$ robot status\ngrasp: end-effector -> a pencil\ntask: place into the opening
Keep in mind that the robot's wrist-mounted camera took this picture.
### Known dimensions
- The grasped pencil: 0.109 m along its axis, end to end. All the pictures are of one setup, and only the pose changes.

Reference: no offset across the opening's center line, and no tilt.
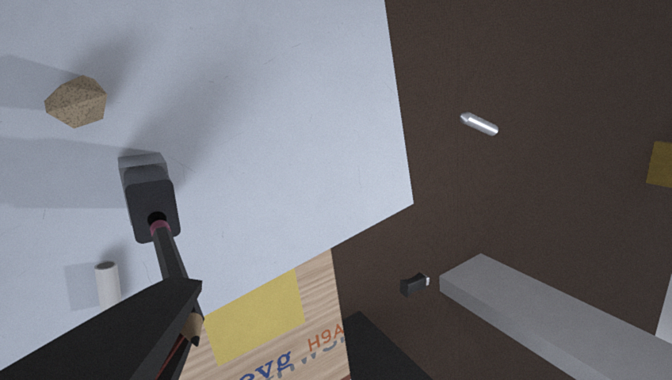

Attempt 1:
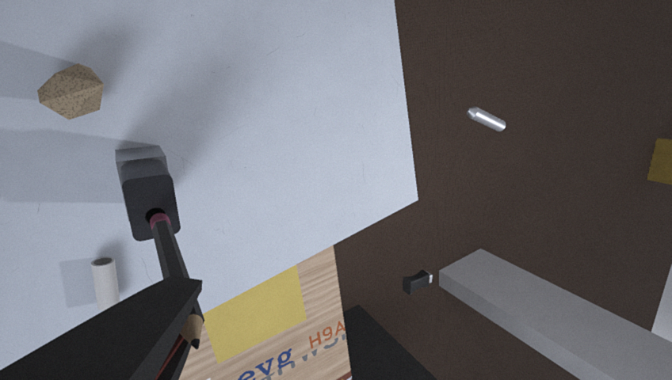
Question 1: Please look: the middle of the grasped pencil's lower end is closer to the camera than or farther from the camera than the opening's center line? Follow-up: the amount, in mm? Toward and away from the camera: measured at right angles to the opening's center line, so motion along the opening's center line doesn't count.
0.9 mm farther
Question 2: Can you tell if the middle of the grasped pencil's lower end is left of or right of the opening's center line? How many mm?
1.2 mm right
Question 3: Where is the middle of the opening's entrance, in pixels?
(155, 216)
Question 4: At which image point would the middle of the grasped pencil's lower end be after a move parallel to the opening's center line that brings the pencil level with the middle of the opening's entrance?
(158, 217)
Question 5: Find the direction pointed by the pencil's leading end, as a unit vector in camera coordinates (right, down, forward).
[-0.50, -0.31, 0.81]

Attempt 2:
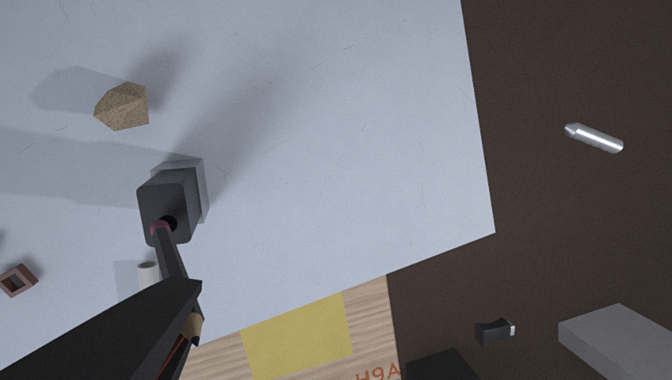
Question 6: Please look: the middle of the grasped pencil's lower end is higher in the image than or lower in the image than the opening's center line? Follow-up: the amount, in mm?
0.2 mm lower
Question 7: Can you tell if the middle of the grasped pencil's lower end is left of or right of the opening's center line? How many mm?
3.2 mm left
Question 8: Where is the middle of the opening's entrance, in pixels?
(167, 224)
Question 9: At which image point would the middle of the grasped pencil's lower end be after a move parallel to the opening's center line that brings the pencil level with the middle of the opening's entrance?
(161, 224)
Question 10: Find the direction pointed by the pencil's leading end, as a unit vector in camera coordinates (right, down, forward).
[-0.51, -0.26, 0.82]

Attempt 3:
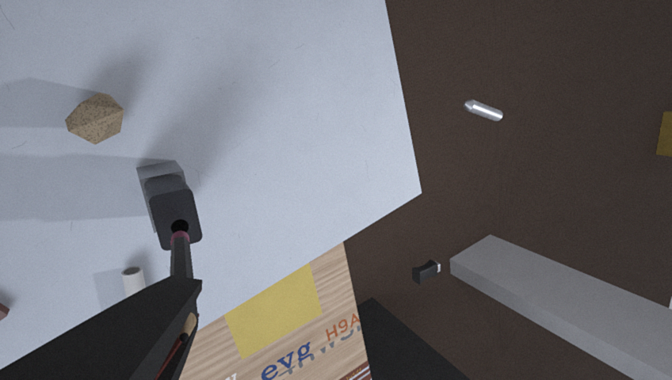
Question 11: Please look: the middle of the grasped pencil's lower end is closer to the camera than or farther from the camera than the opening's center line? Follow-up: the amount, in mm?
0.8 mm closer
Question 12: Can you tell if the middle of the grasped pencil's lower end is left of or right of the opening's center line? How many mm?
2.4 mm left
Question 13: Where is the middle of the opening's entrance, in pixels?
(180, 227)
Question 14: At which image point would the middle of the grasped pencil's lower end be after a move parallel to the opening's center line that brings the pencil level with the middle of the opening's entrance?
(175, 228)
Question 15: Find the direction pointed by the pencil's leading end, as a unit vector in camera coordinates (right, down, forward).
[-0.40, -0.18, 0.90]

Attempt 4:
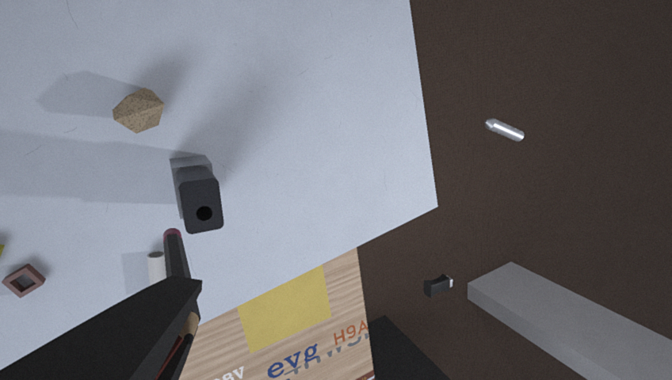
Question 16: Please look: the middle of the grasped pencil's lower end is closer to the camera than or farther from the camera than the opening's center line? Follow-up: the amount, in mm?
3.5 mm closer
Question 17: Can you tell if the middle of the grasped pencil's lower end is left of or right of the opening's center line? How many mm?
21.4 mm left
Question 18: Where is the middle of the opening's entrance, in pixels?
(204, 213)
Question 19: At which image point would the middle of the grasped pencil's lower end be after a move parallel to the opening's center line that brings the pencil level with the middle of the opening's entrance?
(169, 217)
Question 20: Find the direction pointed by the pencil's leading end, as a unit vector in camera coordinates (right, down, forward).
[-0.44, -0.21, 0.87]

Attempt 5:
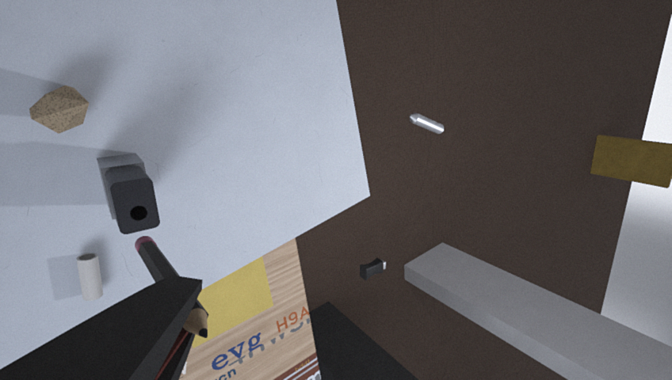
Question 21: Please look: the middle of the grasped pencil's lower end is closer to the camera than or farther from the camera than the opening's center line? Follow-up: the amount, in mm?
2.2 mm closer
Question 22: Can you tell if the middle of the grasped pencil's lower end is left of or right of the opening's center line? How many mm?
4.8 mm left
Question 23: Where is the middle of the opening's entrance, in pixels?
(139, 213)
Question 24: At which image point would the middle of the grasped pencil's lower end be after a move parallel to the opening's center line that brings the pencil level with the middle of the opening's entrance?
(130, 213)
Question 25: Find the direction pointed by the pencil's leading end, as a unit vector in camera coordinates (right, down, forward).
[-0.60, -0.16, 0.79]

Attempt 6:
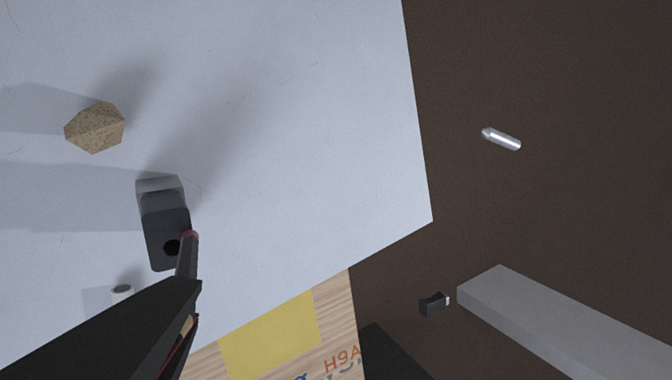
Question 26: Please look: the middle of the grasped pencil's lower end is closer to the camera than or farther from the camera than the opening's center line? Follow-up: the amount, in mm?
4.0 mm closer
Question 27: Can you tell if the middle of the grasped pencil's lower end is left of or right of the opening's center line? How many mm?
10.5 mm right
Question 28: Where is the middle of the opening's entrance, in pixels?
(173, 248)
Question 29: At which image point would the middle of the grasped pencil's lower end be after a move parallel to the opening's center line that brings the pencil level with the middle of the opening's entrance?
(190, 236)
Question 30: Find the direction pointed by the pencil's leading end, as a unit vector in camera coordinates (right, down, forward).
[-0.33, -0.19, 0.92]

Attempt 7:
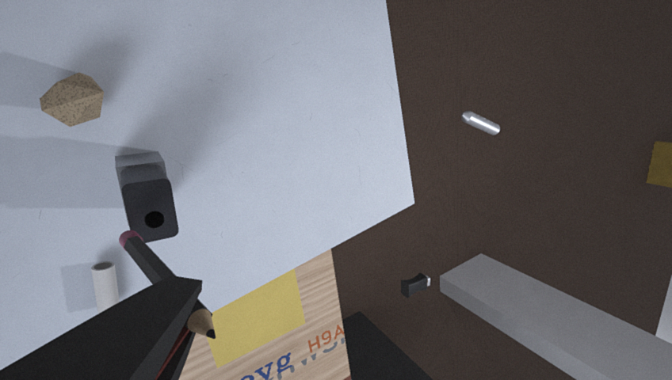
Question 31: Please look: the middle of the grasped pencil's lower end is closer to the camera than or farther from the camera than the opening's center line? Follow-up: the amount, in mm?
3.3 mm farther
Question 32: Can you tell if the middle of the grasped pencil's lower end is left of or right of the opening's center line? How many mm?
14.4 mm left
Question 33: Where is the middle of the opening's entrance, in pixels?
(154, 219)
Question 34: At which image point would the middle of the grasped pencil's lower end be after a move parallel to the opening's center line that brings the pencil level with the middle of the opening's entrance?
(127, 230)
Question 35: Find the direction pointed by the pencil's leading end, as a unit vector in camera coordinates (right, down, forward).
[-0.66, -0.21, 0.72]
